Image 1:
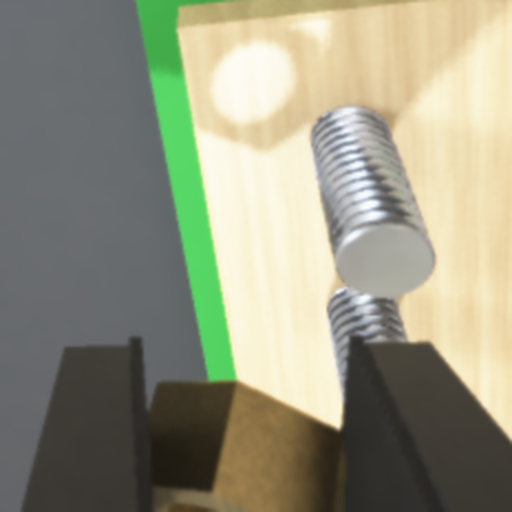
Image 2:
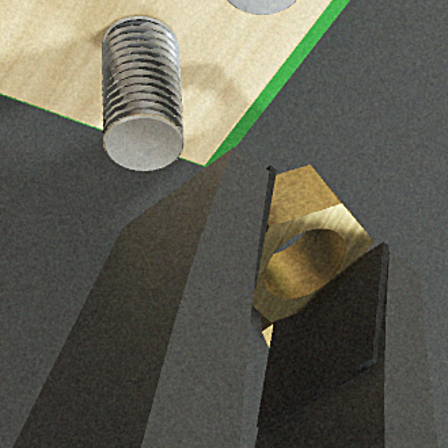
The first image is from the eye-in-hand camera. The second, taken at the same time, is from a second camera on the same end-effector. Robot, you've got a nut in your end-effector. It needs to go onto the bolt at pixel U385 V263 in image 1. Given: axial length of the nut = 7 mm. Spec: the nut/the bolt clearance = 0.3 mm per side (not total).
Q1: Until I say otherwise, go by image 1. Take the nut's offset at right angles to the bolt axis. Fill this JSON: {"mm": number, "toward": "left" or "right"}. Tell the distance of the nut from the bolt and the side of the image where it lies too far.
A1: {"mm": 11.5, "toward": "left"}
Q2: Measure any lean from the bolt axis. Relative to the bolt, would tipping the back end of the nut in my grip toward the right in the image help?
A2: Yes
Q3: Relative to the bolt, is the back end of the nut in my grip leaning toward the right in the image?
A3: No
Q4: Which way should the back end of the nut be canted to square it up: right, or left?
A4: It should be canted right.
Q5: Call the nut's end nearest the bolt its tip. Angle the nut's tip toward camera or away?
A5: away
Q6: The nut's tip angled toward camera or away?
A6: toward
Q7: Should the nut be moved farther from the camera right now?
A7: No
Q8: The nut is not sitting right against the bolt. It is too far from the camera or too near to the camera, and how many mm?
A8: Too far from the camera, by 3.9 mm.
